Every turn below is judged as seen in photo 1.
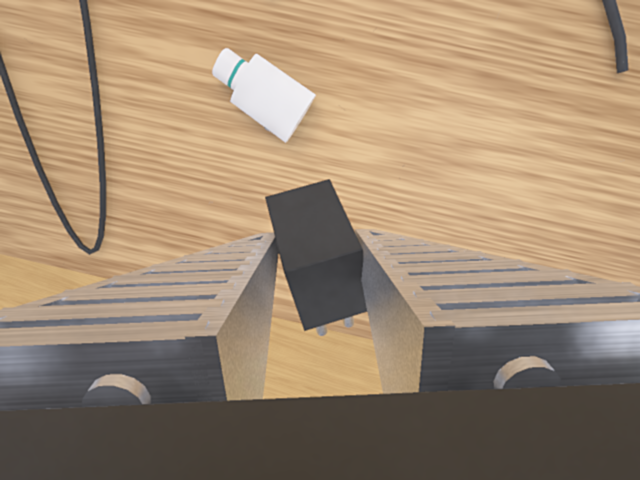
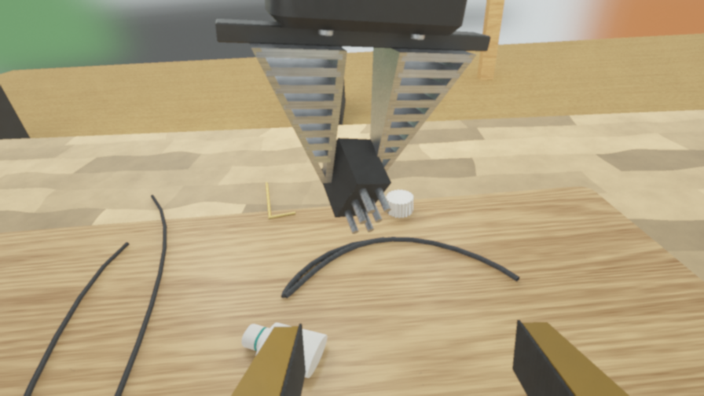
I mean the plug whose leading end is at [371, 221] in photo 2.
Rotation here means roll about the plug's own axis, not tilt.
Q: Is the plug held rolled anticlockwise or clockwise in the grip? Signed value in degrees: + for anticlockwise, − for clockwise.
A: 13
